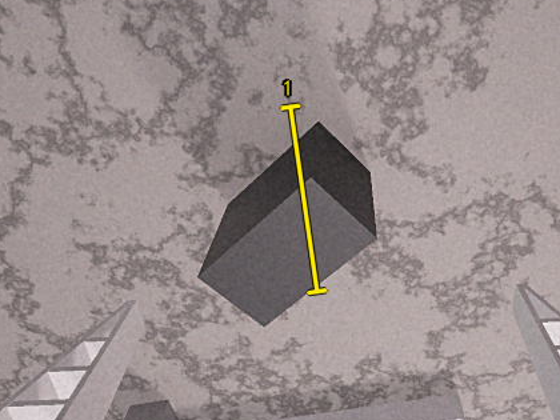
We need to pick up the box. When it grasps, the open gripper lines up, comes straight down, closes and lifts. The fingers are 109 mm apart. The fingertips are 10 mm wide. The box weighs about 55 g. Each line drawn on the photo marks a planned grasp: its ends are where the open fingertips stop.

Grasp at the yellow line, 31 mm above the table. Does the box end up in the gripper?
Yes
